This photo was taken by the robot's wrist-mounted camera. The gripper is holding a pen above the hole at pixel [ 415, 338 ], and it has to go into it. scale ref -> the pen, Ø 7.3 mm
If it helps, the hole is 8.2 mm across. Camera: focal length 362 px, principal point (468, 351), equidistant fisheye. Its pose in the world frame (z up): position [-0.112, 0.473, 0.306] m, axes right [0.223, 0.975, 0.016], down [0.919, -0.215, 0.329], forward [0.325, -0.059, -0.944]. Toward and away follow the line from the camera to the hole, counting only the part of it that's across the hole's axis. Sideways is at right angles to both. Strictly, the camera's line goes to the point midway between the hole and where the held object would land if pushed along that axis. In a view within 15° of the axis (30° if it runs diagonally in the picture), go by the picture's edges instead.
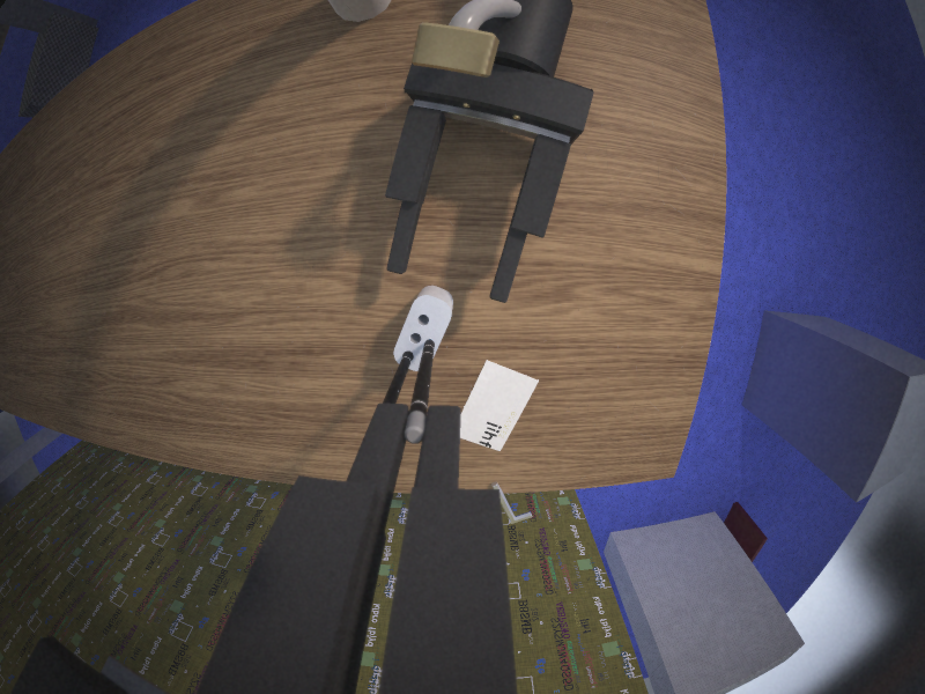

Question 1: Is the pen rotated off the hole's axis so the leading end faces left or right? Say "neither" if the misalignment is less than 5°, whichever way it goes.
neither
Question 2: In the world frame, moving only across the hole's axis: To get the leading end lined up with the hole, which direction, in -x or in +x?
-x
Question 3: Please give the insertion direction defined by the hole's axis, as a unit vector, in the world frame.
[0.00, 0.00, -1.00]
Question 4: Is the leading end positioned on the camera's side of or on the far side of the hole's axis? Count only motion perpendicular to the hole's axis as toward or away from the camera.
camera's side
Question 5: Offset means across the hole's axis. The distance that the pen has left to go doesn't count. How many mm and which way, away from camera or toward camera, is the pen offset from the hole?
4.2 mm toward the camera.
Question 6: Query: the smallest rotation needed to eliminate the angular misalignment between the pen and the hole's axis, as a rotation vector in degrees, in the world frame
[3, 3, 0]
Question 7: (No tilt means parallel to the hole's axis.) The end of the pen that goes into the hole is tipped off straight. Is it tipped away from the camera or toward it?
away
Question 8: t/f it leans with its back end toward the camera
true
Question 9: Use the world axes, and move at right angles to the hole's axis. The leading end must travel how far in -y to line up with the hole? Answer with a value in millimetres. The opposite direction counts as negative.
+11.3
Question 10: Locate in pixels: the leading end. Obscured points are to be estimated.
(430, 338)
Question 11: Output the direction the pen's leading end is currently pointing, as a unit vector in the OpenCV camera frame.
[-0.06, -0.27, 0.96]
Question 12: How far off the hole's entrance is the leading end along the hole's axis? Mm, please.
Hard to tell at this size: probably 0 to 6 mm. A closer look would settle it.
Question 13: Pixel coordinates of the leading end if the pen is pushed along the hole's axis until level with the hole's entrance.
(430, 338)
